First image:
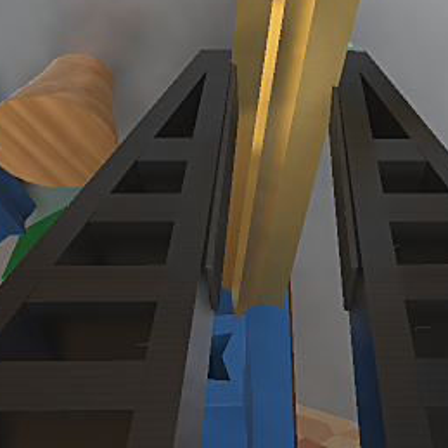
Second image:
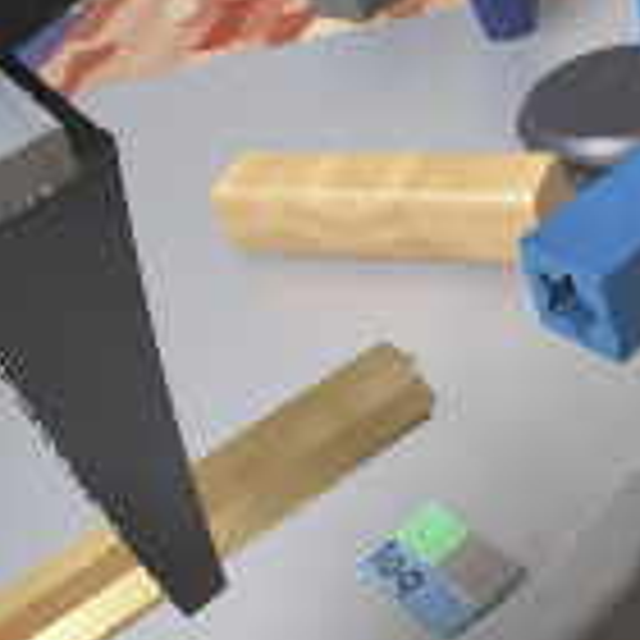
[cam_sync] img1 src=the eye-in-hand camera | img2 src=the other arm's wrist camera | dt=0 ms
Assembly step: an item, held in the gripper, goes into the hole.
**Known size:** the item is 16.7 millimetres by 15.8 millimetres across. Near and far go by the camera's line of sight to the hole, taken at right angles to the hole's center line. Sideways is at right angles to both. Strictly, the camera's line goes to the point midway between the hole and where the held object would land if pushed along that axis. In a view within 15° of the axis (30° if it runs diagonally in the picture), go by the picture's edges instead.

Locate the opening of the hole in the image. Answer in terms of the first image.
(201, 357)
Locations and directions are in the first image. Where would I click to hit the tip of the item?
(250, 283)
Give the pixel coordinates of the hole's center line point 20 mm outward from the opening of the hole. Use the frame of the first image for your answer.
(193, 315)
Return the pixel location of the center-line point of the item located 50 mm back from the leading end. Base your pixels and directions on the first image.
(279, 115)
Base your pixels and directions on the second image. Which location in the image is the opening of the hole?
(568, 304)
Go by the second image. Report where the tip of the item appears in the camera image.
(415, 376)
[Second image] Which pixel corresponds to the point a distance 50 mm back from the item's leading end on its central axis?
(188, 528)
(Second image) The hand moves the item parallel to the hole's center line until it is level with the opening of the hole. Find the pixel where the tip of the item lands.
(523, 289)
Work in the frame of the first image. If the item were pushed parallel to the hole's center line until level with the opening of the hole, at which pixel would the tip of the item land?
(253, 347)
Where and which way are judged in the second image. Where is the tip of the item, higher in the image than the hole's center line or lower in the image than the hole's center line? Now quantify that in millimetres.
Higher, 7.6 mm
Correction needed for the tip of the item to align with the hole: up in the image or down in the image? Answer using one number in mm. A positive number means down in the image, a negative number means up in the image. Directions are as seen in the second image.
7.6
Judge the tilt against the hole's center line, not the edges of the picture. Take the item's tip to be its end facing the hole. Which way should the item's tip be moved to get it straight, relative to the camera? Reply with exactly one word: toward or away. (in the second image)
away
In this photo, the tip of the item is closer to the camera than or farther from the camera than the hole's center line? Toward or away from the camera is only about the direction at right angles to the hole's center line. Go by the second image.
Farther
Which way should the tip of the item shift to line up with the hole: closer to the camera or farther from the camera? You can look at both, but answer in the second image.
Closer
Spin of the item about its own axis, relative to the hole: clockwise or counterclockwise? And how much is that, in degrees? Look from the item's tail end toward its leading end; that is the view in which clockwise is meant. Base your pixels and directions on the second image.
Clockwise, 2°
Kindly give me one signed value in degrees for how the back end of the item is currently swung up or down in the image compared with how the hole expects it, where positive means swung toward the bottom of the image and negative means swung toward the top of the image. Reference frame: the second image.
-5°
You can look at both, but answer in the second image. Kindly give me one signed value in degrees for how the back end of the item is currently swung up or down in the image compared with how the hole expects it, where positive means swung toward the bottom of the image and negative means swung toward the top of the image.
-5°
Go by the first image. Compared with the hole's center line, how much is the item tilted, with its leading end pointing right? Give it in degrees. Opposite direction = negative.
-7
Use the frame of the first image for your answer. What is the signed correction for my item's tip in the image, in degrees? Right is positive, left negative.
7°
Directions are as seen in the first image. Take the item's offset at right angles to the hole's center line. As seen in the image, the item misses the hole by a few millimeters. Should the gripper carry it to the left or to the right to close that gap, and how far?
To the left, 13.0 mm
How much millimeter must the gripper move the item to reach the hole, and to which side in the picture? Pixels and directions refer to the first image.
13.0 mm to the left
